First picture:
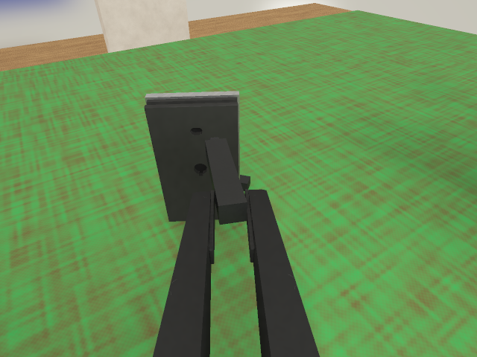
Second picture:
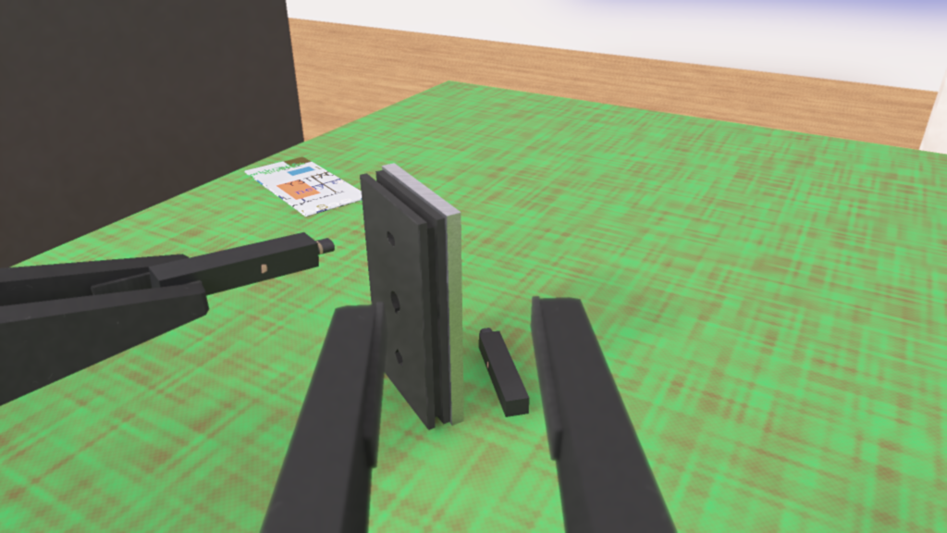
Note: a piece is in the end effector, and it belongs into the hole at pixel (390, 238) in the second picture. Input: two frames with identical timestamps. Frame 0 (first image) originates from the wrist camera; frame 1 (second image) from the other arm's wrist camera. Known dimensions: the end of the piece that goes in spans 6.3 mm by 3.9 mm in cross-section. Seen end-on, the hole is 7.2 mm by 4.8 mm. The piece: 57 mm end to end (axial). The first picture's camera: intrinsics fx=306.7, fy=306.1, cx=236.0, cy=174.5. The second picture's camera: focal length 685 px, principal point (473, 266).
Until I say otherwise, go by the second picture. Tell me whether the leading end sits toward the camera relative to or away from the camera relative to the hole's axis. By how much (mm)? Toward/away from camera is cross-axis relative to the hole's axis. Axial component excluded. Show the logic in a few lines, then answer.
The second picture: leading end at (330, 244), hole at (390, 238)
The first picture: leading end at (214, 140), hole at (196, 131)
Let g be the gap along the axis, d the offset away from the second picture's camera, and s the offset downward in the second picture
s ≈ -3.3 mm
In the second picture it looks 20.3 mm out along the axis: 0.94 g + 0.34 d = 20.3
In the first picture it looks 9.4 mm across the axis (right is positive): -0.77 d + 0.64 s = 9.4
Solving: g = 27.0 mm, d = -15.0 mm
So: Toward, 15.0 mm
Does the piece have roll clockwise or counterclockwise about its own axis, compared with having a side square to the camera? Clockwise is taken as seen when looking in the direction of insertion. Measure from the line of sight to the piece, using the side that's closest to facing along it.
Clockwise
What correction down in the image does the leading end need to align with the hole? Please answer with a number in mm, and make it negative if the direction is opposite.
+3.3
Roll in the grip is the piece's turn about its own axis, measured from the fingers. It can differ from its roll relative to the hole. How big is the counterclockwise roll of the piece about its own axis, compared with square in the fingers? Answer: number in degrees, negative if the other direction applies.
0
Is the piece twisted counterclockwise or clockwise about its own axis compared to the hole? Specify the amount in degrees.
0 degrees
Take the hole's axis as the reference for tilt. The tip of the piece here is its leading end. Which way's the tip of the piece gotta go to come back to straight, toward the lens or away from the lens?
Toward
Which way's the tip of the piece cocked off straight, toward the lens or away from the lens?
Away
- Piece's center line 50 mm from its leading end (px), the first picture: (229, 201)
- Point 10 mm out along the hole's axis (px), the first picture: (195, 140)
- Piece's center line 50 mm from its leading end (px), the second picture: (180, 280)
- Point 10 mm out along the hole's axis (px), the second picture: (366, 245)
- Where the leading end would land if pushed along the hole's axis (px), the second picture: (402, 226)
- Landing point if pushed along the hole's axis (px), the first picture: (214, 115)
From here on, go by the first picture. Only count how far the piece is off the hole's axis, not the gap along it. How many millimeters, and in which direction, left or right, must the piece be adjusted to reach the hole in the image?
10.0 mm, left
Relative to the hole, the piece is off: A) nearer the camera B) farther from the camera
A
